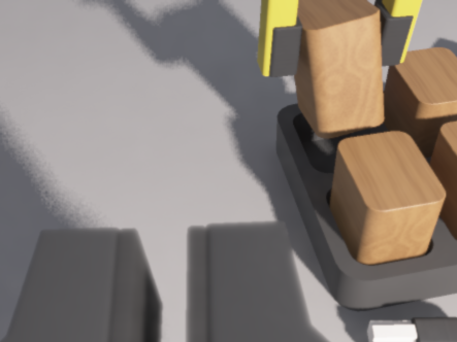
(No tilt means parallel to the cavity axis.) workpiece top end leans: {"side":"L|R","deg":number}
{"side":"L","deg":12}
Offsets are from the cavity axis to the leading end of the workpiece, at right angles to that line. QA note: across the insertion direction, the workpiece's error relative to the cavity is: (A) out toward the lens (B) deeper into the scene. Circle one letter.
B
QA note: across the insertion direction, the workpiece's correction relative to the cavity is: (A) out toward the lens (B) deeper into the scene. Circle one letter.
A
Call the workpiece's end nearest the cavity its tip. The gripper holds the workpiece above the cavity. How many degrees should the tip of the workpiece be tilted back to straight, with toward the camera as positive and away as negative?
-8°
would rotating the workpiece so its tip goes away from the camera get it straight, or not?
yes
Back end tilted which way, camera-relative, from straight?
Away from the camera.
